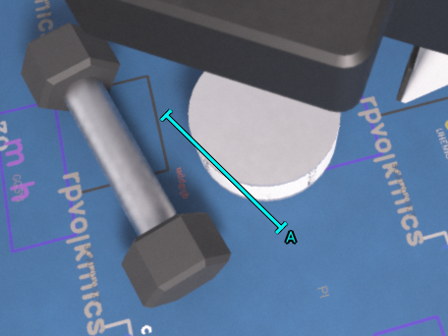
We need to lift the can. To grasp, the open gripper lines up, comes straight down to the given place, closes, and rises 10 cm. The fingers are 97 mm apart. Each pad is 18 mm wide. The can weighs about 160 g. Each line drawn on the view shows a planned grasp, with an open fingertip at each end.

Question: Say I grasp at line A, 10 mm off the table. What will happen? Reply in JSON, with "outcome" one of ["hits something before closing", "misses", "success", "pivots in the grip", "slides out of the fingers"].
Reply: {"outcome": "slides out of the fingers"}
